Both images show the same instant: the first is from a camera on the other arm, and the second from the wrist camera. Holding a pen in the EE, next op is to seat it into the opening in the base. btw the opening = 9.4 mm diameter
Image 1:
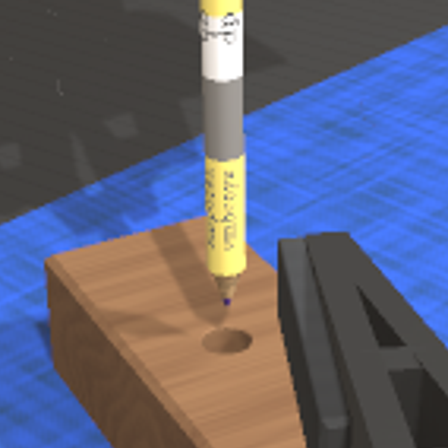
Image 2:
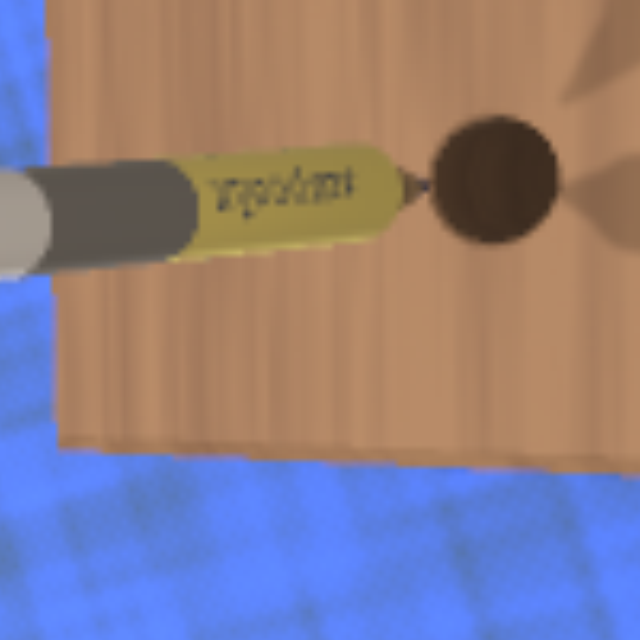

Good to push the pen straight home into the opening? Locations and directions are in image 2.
Yes. It's lined up and straight, so push it straight in.
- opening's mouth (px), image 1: (226, 339)
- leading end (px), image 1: (227, 306)
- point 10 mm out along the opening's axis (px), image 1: (225, 294)
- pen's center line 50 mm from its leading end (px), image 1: (222, 56)
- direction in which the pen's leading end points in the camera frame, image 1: [0.04, 0.86, 0.51]
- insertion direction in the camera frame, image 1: [0.04, 0.86, 0.51]
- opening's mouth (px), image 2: (493, 180)
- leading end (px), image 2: (424, 186)
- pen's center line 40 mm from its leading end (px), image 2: (73, 218)
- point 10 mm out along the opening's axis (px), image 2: (414, 187)
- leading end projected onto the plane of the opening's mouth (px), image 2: (485, 181)
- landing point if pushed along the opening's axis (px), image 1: (227, 341)
